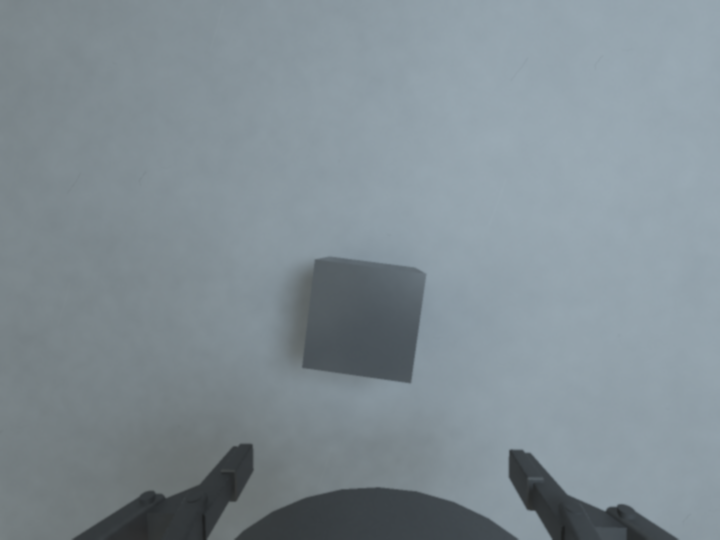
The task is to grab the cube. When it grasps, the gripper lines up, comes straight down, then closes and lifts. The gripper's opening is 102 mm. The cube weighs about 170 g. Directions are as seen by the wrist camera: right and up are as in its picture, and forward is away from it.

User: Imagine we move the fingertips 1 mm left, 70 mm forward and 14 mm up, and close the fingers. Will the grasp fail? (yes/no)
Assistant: yes

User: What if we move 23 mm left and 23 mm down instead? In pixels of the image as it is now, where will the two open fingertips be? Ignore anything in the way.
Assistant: (198, 513) and (451, 520)

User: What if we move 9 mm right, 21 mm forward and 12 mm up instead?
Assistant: (285, 409) and (508, 412)

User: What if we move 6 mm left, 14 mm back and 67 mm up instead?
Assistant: (227, 294) and (508, 295)

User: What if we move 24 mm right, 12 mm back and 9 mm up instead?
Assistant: (308, 448) and (587, 455)
